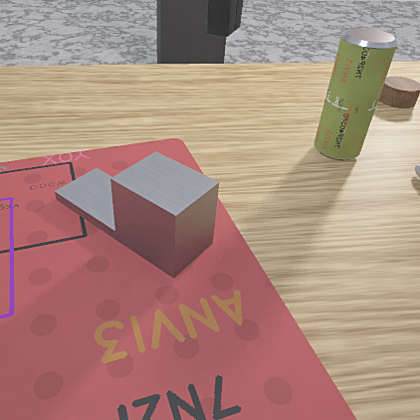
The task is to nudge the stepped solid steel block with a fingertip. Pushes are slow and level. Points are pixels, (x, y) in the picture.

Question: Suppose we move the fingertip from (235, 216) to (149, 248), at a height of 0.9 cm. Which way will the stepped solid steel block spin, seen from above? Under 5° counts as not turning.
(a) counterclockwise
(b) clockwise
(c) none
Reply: b

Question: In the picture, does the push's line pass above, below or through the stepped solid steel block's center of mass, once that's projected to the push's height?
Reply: Below it

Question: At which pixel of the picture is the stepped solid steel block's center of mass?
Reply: (153, 210)

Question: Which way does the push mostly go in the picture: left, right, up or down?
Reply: left
